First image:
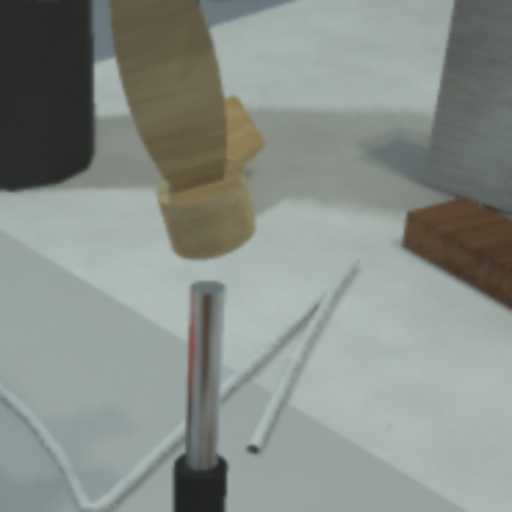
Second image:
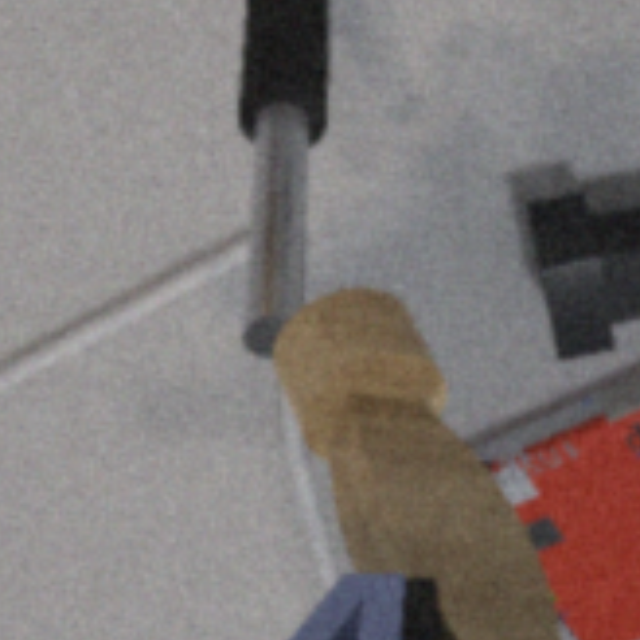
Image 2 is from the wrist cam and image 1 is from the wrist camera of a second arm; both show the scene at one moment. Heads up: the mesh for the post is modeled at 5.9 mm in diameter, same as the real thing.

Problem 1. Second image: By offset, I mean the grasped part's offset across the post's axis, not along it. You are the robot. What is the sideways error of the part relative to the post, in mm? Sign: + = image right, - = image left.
+6 mm
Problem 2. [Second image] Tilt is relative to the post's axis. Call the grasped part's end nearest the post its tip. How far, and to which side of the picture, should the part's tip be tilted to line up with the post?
19° to the right
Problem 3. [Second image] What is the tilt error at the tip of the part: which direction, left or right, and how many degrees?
Left, 19°
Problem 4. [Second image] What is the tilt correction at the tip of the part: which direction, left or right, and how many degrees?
Right, 19°
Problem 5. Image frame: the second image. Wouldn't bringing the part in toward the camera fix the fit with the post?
No
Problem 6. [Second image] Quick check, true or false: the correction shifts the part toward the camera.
False
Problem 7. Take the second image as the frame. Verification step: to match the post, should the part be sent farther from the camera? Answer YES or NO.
YES
